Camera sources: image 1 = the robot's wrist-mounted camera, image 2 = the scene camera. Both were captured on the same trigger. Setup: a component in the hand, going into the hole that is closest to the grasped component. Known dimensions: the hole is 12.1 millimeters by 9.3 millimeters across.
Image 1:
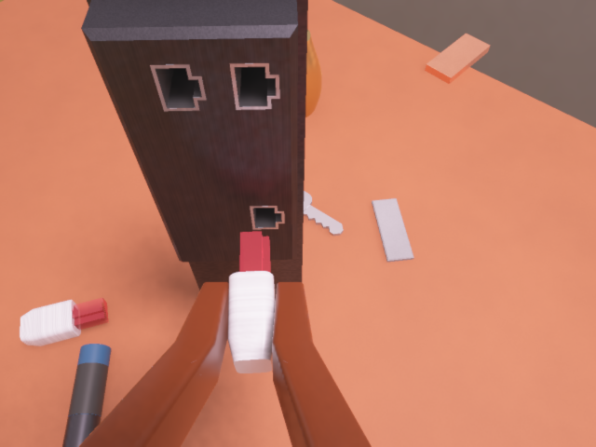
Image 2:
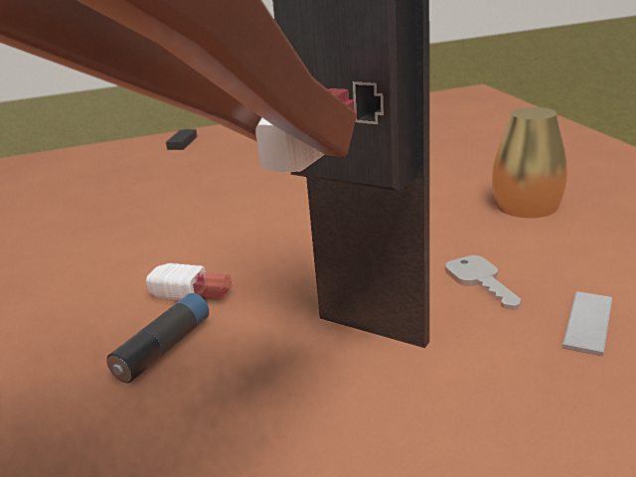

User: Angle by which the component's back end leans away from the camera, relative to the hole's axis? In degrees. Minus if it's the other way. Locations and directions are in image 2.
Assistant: -0.8

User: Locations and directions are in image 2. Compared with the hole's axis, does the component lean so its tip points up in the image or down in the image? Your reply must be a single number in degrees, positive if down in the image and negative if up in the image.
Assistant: -2.1

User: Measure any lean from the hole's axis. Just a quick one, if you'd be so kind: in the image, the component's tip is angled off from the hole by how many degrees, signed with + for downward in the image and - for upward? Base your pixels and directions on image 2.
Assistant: -2.1°

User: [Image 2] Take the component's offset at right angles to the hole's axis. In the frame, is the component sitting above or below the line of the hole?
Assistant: Above

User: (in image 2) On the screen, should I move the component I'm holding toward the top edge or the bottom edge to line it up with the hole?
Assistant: bottom

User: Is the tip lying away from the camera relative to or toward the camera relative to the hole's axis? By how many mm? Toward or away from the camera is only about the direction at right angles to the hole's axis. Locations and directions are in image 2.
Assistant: away, 2.8 mm

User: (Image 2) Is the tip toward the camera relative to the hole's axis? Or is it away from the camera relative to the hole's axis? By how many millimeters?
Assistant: away, 2.8 mm
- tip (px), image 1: [252, 240]
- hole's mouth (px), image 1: [264, 217]
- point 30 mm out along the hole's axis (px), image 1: [263, 301]
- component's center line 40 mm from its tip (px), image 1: [253, 366]
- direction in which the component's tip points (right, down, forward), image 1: [-0.06, -0.84, 0.54]
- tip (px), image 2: [340, 106]
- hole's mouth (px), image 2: [365, 103]
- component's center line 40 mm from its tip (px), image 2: [272, 148]
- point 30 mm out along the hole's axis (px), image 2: [317, 129]
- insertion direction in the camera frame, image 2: [0.53, -0.42, 0.74]
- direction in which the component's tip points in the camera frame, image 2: [0.50, -0.45, 0.74]
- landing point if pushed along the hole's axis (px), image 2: [355, 98]
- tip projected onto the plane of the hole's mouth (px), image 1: [252, 216]
